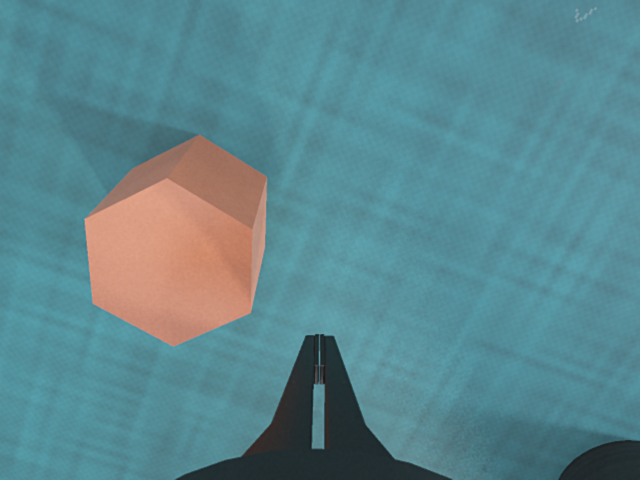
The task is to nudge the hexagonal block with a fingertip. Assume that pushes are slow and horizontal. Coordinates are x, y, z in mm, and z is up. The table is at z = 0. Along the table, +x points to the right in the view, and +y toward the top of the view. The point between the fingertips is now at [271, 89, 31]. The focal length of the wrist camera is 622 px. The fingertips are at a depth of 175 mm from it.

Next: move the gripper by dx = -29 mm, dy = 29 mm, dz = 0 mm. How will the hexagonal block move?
It slides, and turns counterclockwise by about 15° (seen from above).

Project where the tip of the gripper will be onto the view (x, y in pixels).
[208, 249]

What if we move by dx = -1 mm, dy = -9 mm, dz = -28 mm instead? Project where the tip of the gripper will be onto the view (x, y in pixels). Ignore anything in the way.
[317, 317]

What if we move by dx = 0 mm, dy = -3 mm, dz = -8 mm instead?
[319, 334]
